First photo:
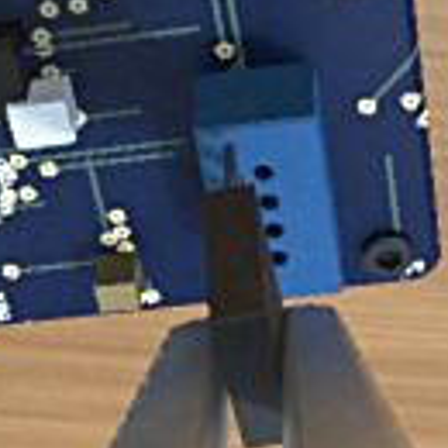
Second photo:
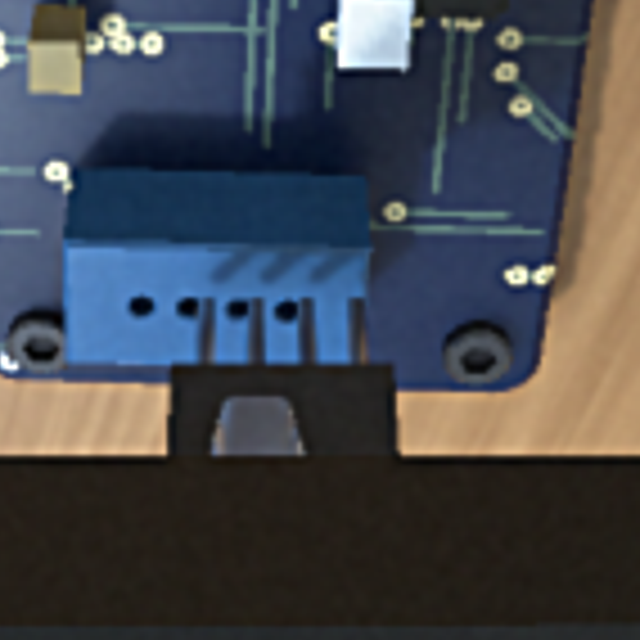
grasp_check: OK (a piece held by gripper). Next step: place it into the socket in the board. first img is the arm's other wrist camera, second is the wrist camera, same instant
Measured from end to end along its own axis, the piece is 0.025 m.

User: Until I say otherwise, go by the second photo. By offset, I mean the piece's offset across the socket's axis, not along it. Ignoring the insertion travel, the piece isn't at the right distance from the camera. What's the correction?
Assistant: Move it farther from the camera.
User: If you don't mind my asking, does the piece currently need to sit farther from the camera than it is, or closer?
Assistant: farther
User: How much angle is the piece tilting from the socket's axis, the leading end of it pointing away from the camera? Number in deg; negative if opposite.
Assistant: -3
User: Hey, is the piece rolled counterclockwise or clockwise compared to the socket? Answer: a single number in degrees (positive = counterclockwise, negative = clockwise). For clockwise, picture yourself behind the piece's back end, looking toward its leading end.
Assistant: 2
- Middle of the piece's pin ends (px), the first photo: [240, 193]
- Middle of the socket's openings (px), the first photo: [270, 217]
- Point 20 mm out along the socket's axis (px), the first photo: [272, 364]
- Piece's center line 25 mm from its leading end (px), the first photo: [254, 383]
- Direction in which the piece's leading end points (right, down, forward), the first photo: [-0.05, -0.62, 0.79]
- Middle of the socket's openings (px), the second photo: [214, 309]
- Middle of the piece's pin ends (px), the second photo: [281, 304]
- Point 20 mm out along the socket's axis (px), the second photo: [210, 501]
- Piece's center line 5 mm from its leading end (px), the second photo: [281, 352]
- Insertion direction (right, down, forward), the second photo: [0.00, -0.62, 0.78]
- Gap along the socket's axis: 2 mm
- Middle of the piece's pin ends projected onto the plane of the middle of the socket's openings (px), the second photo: [281, 287]
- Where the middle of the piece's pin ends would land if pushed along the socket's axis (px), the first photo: [240, 181]
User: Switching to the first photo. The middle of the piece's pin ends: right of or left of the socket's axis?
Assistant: Left
